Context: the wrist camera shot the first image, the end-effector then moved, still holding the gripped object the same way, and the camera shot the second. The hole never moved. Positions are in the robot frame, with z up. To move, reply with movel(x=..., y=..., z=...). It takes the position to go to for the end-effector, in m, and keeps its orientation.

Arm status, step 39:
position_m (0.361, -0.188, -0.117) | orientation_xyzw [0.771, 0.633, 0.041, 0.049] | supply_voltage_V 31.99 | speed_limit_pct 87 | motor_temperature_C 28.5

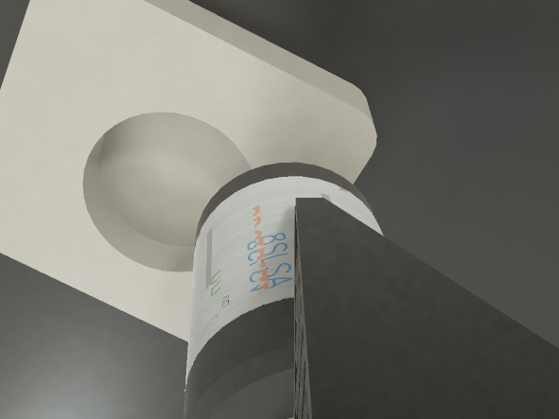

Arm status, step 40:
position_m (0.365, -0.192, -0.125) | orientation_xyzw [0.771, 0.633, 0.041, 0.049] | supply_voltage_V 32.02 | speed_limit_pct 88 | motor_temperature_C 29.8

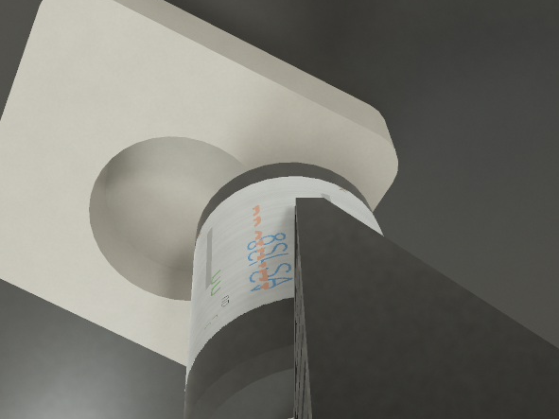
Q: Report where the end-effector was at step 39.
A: (0.361, -0.188, -0.117)

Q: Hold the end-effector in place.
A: movel(x=0.365, y=-0.192, z=-0.125)
